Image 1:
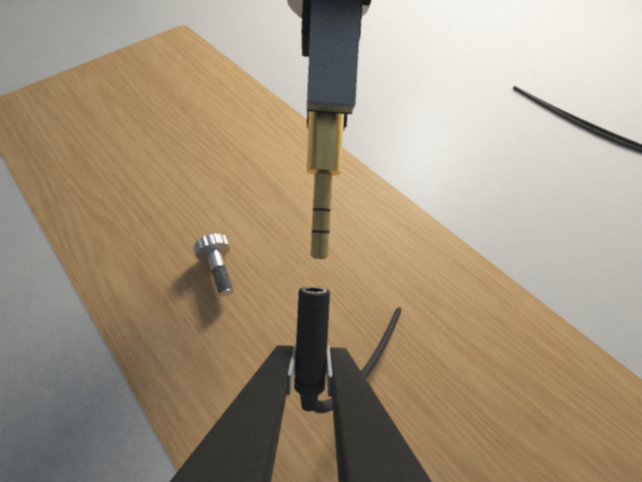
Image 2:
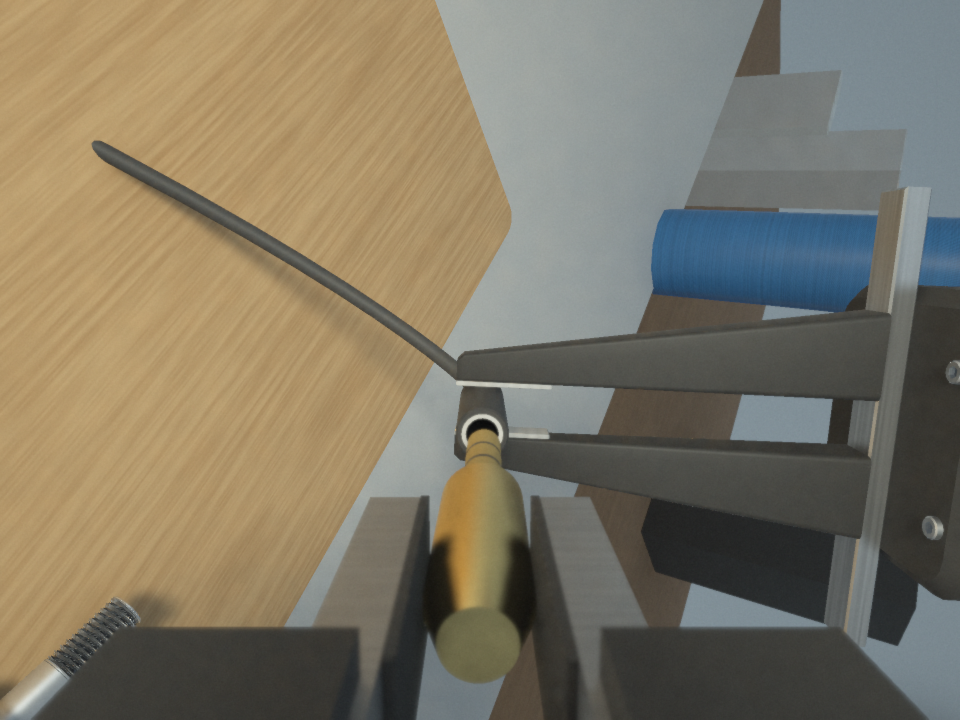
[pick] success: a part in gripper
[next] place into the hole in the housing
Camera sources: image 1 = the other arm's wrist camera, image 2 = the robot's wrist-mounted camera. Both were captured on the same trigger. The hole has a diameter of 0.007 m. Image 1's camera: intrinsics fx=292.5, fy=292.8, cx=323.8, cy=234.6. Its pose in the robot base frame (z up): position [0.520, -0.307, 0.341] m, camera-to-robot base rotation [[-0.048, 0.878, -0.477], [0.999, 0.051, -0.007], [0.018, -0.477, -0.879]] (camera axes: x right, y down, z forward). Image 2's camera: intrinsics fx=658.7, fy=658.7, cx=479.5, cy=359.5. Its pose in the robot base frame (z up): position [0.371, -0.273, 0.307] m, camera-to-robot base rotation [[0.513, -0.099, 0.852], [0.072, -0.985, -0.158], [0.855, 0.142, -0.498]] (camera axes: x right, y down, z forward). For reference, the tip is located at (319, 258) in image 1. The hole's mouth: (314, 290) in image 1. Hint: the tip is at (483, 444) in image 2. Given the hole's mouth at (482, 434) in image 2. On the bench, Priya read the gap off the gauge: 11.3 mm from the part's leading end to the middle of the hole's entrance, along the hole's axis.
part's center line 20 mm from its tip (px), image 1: (322, 201)
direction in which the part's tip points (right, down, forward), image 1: [-0.05, 1.00, 0.03]
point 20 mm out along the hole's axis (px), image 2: (482, 464)
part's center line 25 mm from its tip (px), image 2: (482, 490)
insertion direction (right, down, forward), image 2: [0.00, -0.16, 0.99]
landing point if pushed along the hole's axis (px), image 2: (483, 428)
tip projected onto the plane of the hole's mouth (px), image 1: (317, 290)

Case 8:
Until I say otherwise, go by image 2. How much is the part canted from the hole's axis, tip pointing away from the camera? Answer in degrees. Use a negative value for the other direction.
0

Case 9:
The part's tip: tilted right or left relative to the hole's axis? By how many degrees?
1 degree right

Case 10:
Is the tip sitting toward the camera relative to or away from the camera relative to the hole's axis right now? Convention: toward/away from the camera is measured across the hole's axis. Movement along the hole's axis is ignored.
toward

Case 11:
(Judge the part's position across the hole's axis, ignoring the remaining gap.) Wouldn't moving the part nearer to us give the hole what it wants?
No

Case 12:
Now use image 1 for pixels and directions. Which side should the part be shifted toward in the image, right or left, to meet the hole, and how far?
Left, 1.2 mm

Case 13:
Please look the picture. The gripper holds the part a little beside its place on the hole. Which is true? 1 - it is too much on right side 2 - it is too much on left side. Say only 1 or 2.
1
